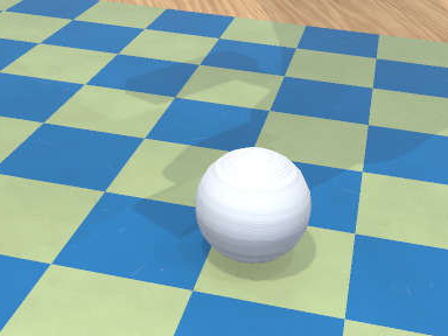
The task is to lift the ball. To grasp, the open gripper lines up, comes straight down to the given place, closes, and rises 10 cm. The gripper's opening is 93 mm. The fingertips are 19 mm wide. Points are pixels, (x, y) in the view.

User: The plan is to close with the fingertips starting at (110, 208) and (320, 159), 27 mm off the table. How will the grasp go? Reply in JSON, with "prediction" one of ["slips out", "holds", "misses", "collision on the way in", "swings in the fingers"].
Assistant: {"prediction": "holds"}
